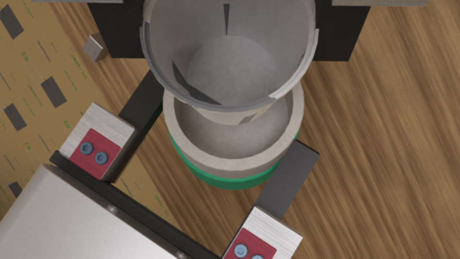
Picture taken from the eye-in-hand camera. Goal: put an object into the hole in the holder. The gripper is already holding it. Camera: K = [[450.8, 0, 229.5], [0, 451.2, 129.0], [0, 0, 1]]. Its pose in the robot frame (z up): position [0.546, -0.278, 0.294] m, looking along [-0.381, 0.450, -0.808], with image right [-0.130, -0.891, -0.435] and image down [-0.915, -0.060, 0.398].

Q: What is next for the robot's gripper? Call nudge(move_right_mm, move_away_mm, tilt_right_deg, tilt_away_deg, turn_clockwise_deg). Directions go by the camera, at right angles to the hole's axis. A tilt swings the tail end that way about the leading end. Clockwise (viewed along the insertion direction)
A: nudge(0.4, -6.4, 0, 4, 0)
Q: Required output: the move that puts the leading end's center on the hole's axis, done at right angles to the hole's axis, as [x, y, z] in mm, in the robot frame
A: [-5.1, -1.6, 3.5]
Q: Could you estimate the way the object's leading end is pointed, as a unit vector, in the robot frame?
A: [-0.55, 0.41, -0.73]
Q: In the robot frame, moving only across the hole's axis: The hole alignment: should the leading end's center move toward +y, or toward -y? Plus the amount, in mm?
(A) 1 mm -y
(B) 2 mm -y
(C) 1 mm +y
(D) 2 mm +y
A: B
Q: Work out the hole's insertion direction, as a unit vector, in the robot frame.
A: [-0.60, 0.41, -0.69]
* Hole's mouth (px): [233, 100]
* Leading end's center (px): [231, 78]
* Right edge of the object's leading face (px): [279, 77]
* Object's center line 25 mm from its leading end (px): [230, 57]
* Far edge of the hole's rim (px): [231, 45]
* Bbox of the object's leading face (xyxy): [184, 34, 278, 124]
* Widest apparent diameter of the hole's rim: 119 px
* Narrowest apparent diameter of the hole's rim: 113 px
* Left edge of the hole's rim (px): [173, 102]
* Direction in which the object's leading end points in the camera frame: [0.02, 0.19, 0.98]
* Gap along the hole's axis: 9 mm
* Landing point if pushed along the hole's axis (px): [232, 86]
